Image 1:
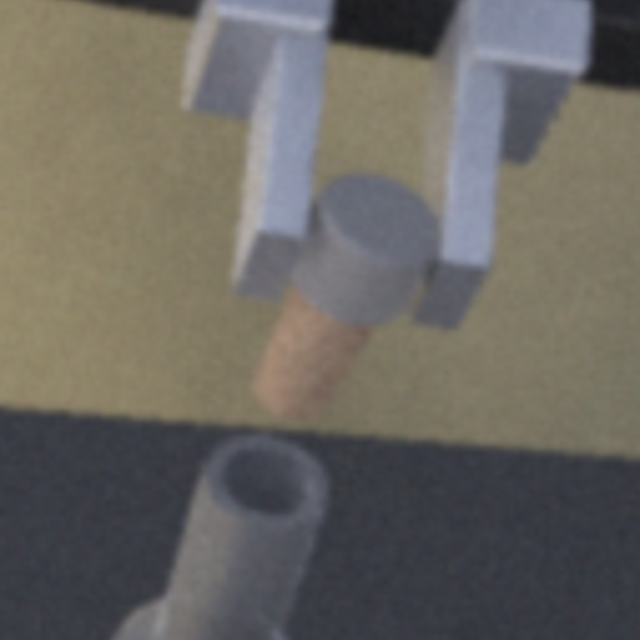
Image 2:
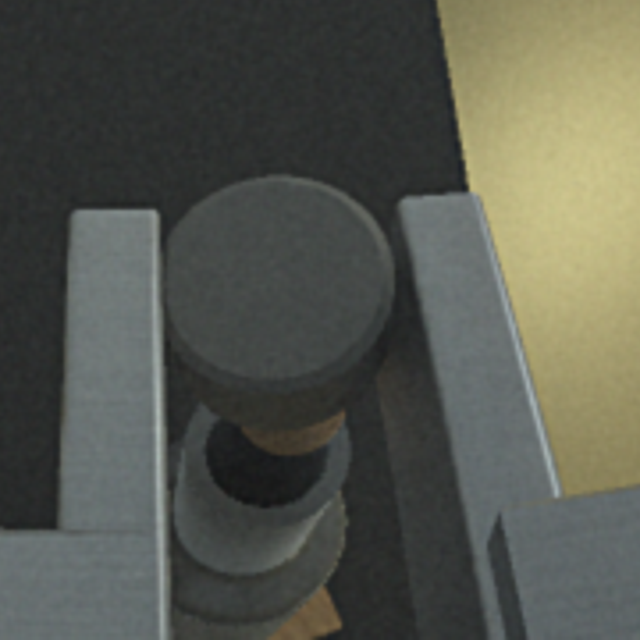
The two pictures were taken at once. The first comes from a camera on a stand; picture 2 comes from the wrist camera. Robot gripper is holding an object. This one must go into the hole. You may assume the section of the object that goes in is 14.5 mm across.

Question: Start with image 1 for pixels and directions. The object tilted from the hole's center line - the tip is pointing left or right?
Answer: Left
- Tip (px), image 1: (289, 392)
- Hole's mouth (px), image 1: (266, 480)
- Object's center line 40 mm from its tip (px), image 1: (378, 222)
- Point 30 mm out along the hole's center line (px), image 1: (304, 357)
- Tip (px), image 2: (291, 404)
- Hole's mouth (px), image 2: (266, 450)
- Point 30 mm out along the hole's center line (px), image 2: (292, 386)
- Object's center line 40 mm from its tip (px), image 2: (274, 284)
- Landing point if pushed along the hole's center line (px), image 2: (273, 449)
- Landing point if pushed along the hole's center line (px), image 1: (261, 480)
